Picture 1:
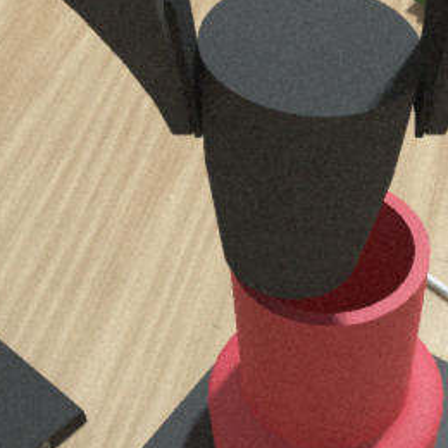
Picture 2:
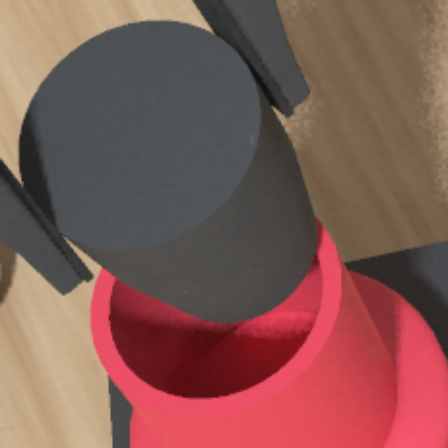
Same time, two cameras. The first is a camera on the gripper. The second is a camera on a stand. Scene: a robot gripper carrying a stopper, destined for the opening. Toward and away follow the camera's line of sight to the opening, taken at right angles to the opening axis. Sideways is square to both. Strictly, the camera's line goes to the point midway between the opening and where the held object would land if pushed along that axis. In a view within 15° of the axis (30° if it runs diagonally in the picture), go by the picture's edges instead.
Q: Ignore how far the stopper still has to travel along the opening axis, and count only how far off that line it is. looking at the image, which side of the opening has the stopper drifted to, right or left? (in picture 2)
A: right
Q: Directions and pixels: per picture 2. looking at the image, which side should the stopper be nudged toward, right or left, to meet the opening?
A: left
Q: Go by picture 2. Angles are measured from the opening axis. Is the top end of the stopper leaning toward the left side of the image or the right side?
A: Left side
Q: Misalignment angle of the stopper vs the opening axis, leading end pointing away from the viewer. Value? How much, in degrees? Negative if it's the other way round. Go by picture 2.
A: 2
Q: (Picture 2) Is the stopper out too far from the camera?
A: Yes
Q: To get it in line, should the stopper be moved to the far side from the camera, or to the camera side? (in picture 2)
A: To the camera side, 4 mm.
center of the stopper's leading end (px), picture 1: [290, 247]
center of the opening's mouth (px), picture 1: [329, 246]
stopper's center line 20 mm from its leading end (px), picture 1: [299, 164]
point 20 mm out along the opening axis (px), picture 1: [331, 166]
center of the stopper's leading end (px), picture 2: [236, 243]
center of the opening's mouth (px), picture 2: [215, 297]
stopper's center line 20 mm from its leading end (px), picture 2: [193, 195]
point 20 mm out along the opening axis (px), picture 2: [179, 240]
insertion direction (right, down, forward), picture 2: [0.08, 0.52, 0.85]
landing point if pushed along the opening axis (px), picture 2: [241, 252]
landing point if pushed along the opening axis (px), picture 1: [290, 258]
